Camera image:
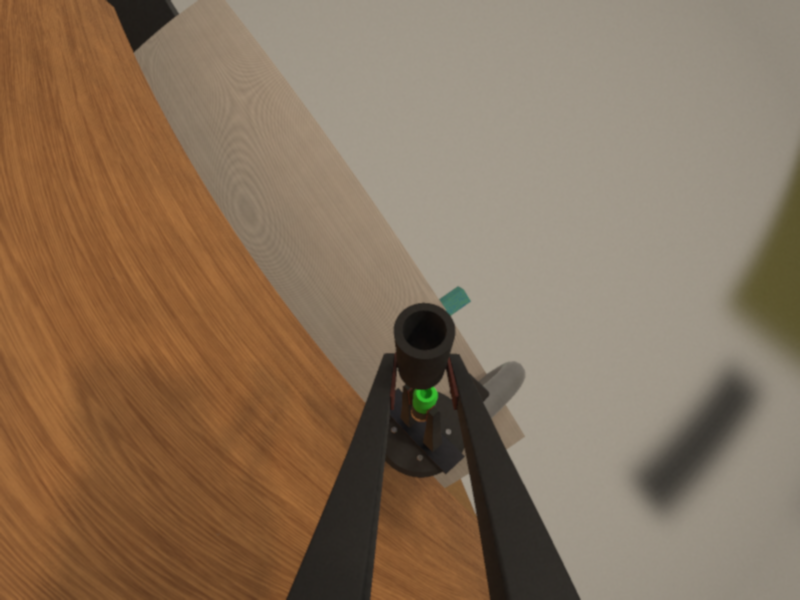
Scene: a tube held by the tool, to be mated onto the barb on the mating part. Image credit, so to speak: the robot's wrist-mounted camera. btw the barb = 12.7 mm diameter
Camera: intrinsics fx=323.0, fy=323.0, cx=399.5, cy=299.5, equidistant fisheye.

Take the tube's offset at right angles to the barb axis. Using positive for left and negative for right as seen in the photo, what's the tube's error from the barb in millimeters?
+3.9 mm

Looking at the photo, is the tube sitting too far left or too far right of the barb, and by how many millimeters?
Too far left, 3.9 mm

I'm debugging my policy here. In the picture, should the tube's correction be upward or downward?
Downward

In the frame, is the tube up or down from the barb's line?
It's up from the line in the frame.

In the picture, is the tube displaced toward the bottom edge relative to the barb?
No
